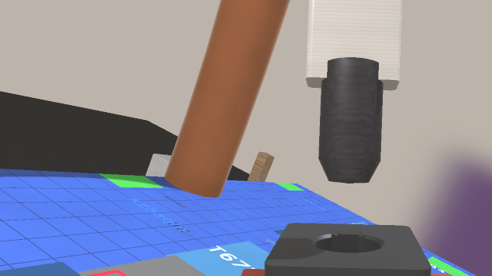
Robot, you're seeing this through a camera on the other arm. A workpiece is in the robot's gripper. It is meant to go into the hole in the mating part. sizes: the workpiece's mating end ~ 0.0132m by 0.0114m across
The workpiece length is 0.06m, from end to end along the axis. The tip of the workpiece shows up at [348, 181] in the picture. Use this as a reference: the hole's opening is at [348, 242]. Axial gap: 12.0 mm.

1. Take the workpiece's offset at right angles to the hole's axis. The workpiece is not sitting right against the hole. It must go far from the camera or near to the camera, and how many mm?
Far from the camera, by 2 mm.

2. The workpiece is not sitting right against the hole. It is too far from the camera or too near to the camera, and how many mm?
Too near to the camera, by 2 mm.

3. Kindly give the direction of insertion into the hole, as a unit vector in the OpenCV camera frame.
[-0.02, 0.99, 0.17]

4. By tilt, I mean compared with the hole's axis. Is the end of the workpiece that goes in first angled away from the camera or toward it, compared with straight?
toward

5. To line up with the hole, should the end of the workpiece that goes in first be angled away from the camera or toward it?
away

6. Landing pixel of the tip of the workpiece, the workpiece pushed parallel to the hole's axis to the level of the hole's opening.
[347, 245]

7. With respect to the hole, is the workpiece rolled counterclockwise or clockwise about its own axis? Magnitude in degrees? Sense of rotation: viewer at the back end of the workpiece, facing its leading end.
Counterclockwise, 0.5 degrees

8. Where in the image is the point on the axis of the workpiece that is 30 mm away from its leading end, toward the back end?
[354, 19]
